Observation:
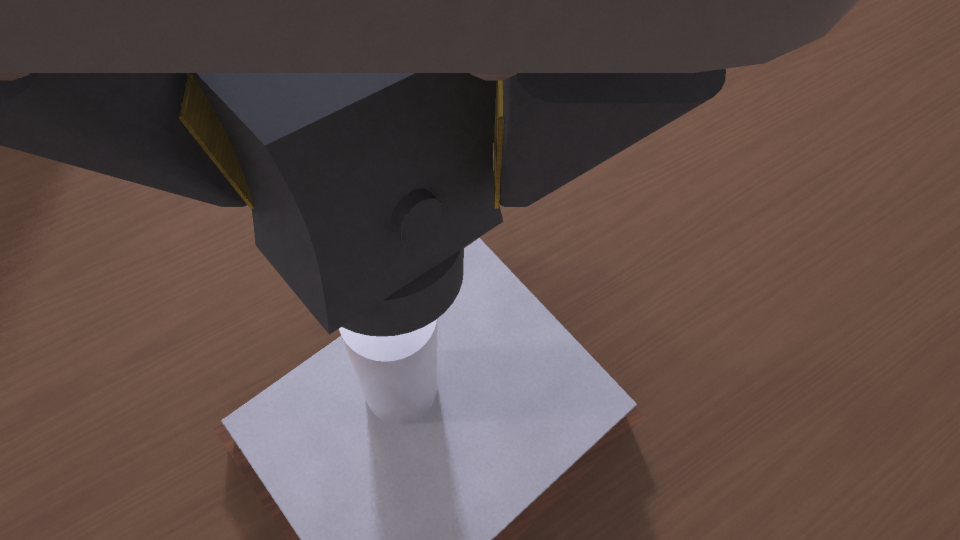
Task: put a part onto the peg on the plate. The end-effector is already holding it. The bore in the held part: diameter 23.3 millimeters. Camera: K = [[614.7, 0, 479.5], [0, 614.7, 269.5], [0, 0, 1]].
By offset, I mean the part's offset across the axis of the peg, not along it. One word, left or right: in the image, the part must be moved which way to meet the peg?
left

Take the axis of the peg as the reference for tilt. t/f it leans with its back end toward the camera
false

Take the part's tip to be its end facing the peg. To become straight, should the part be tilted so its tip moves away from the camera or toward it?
It should be tilted so its tip moves away from the camera.

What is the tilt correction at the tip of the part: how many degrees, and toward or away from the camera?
10.1° away from the camera

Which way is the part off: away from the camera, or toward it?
toward

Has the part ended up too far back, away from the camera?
No

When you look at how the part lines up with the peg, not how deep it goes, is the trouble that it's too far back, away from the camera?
No
